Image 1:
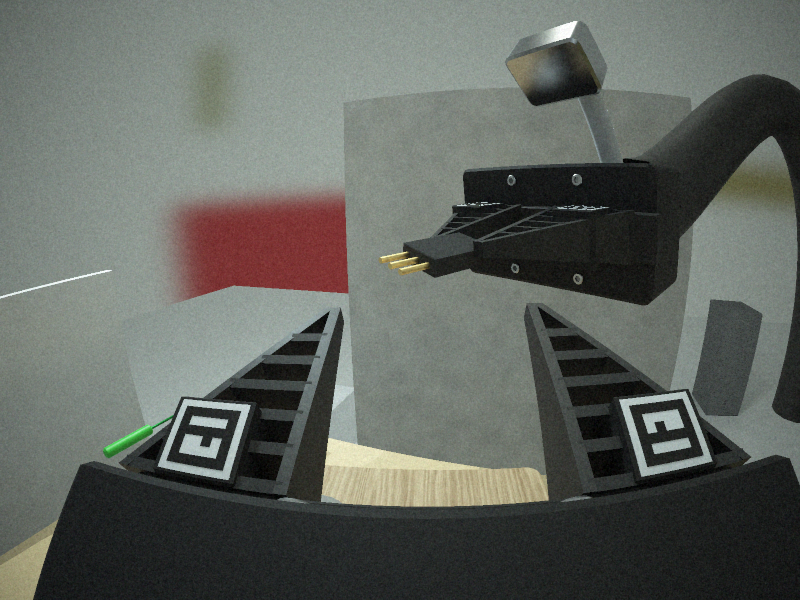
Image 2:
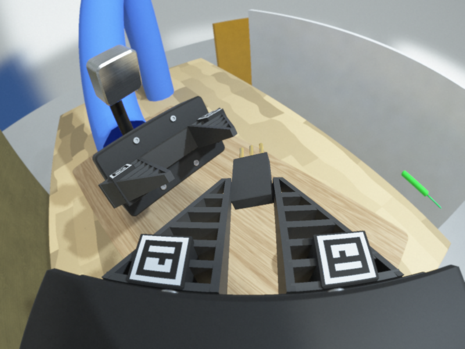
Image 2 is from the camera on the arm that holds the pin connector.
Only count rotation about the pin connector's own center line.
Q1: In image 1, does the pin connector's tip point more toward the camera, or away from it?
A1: Toward
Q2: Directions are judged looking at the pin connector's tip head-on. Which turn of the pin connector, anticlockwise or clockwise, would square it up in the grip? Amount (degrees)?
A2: 14° anticlockwise
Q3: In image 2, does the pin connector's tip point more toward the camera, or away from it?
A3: Away
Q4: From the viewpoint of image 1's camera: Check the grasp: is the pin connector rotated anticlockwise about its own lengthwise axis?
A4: No
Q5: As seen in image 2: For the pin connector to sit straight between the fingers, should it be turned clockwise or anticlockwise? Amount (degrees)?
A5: 14° clockwise
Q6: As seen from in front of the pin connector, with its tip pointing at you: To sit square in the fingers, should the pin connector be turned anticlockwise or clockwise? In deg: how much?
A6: 14° anticlockwise
